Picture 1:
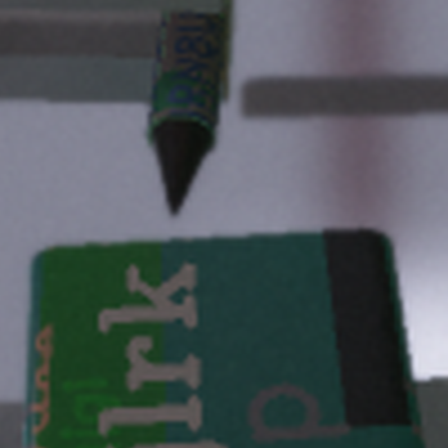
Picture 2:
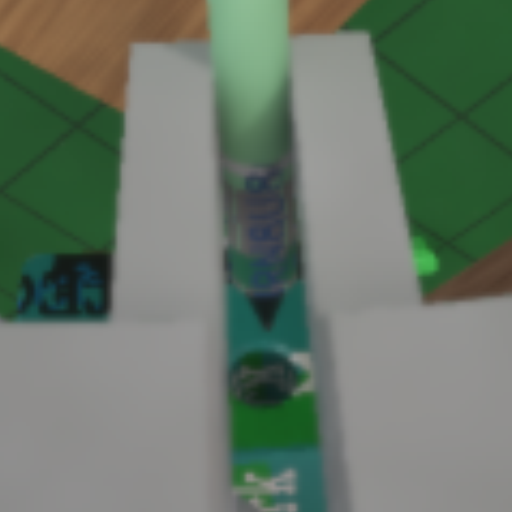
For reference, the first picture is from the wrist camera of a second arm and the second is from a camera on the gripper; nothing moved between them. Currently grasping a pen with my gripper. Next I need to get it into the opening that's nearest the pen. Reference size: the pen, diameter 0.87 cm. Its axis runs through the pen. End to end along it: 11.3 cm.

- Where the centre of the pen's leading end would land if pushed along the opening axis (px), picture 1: (176, 289)
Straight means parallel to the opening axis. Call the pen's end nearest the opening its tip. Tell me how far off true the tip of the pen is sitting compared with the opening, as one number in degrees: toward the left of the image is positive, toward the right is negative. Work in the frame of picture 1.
6.2°
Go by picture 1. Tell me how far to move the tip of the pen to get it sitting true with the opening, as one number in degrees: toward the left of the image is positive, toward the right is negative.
-6.2°
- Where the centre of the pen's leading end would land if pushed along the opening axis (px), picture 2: (270, 367)
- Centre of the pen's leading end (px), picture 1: (173, 214)
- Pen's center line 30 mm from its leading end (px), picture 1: (192, 32)
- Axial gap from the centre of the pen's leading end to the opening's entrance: 10 mm
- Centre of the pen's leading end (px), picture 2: (267, 328)
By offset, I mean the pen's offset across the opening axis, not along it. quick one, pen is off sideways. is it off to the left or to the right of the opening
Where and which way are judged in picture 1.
to the right
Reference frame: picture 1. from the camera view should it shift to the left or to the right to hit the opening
to the left
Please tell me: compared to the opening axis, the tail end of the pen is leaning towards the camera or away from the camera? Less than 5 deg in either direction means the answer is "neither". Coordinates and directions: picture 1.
neither
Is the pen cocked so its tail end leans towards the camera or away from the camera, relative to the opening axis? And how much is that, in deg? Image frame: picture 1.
Towards, 0.2 deg
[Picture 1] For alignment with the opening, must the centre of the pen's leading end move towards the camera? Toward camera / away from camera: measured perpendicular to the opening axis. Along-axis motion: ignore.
No
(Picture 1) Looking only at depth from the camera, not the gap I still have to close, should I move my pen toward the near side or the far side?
Toward the far side.
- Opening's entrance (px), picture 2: (262, 374)
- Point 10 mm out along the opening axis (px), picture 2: (260, 337)
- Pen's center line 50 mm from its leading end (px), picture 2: (249, 38)
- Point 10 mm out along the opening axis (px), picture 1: (164, 223)
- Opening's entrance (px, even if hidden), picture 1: (166, 295)
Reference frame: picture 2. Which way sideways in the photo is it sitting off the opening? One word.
right
